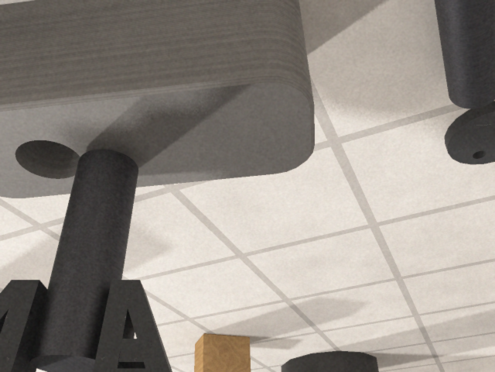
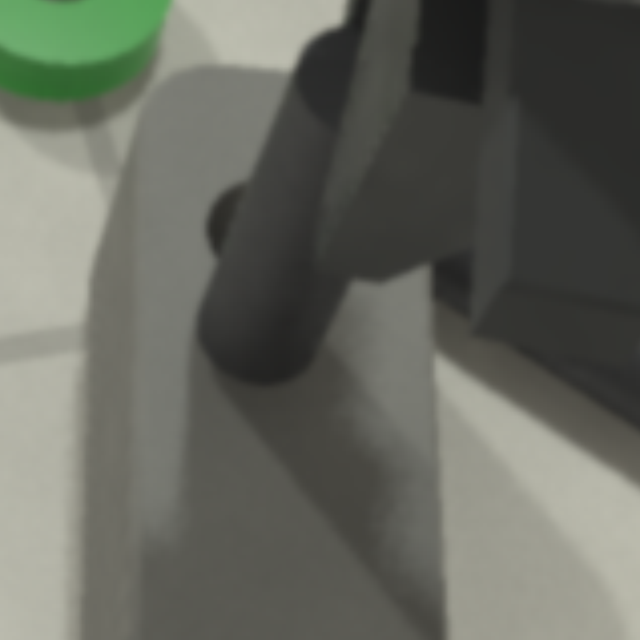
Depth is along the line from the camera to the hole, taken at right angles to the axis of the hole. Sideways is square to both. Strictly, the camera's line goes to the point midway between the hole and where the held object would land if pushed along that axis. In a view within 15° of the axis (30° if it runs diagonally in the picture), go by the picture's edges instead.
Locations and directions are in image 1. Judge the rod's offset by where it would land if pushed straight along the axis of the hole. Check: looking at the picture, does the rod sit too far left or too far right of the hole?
Too far right
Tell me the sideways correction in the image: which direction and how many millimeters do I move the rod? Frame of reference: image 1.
Left, 12 mm
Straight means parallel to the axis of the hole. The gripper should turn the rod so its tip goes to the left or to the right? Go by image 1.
So the tip goes to the left.
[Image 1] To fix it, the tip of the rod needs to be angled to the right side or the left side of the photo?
It needs to be angled to the left side.
